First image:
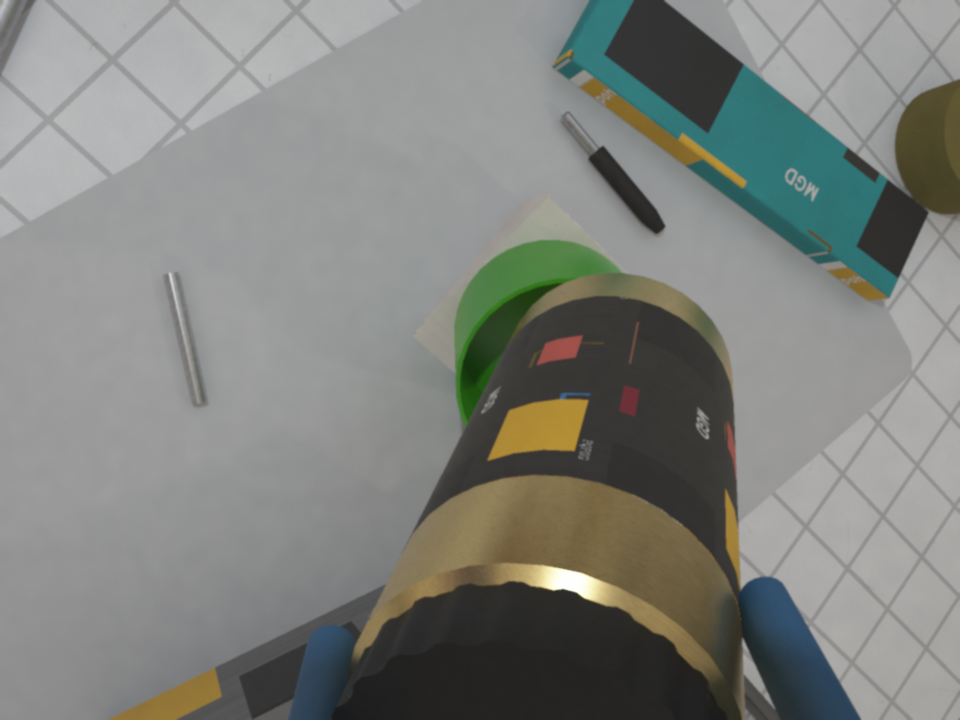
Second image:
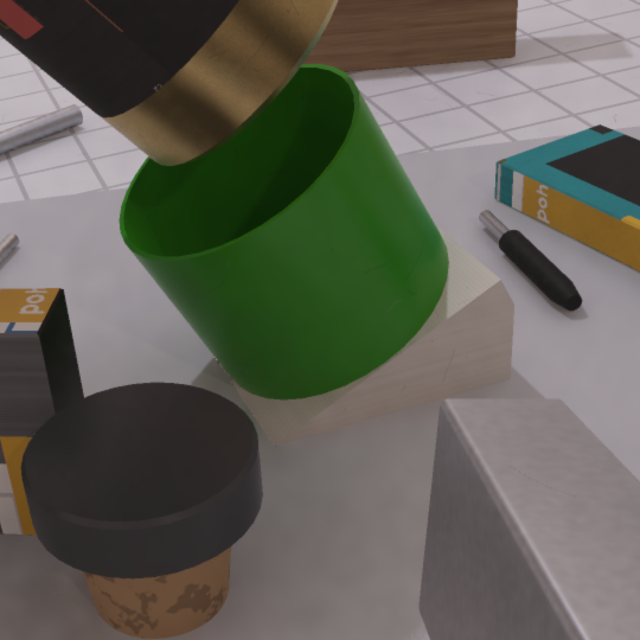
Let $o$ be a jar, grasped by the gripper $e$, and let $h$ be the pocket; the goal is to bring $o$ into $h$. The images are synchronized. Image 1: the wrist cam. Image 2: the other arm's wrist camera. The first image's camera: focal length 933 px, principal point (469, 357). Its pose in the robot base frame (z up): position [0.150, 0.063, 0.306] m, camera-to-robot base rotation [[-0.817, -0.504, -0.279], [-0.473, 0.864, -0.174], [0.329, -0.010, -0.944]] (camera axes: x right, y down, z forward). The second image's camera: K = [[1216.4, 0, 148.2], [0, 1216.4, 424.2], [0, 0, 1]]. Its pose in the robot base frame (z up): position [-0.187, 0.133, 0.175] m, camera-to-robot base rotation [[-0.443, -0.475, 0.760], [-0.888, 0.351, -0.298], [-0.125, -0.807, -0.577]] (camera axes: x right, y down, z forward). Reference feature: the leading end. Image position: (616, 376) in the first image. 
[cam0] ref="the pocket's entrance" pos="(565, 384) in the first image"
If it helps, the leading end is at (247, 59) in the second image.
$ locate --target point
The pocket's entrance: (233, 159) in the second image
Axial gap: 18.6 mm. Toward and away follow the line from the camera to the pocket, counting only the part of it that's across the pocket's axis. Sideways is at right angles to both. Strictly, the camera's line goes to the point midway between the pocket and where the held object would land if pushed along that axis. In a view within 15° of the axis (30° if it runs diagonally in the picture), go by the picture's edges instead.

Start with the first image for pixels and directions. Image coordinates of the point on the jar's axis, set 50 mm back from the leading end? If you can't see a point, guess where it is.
(595, 471)
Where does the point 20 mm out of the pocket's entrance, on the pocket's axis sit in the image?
(574, 411)
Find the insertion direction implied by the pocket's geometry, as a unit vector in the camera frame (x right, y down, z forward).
[-0.02, -0.33, 0.94]
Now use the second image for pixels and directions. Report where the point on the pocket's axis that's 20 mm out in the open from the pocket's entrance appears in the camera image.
(189, 93)
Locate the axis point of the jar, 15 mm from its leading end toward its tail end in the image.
(198, 14)
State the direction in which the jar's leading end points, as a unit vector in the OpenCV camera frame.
[0.74, 0.51, 0.44]
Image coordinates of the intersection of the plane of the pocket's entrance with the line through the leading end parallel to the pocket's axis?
(287, 122)
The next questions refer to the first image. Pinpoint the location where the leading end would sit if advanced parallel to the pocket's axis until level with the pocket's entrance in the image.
(605, 353)
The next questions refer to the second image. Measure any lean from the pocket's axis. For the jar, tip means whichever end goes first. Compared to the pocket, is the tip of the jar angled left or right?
Right.
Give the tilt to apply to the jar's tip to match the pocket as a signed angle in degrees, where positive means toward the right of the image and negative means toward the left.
-15°
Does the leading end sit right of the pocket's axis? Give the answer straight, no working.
Yes
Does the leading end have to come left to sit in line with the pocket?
Yes
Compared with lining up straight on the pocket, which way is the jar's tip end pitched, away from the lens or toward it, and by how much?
Toward the lens, 6°
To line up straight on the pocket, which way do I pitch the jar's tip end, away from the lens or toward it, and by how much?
Away from the lens, 6°
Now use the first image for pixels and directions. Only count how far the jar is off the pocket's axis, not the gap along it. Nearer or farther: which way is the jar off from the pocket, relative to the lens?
Nearer
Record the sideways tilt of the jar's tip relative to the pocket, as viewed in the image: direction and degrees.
Right, 16°
